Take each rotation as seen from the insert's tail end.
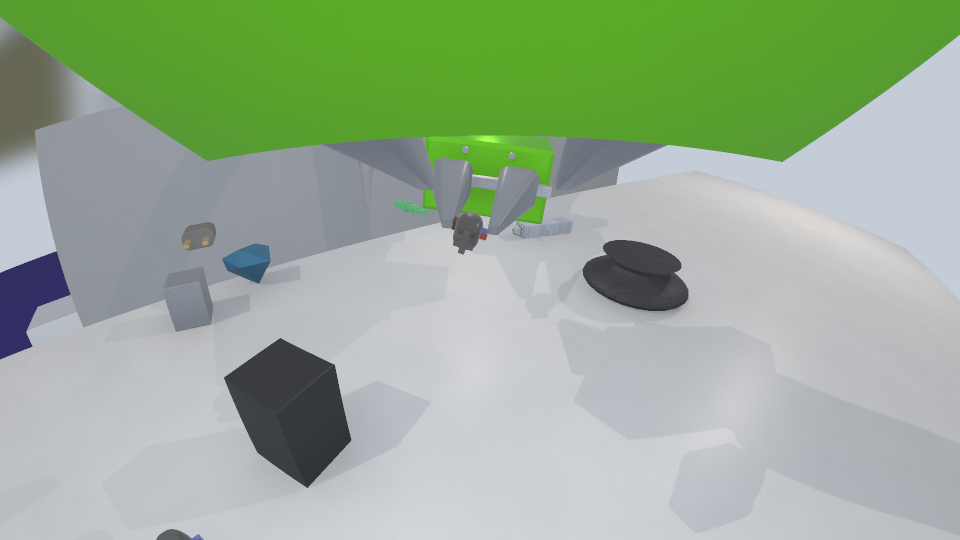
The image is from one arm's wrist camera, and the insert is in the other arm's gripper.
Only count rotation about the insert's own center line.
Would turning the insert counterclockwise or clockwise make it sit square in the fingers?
clockwise
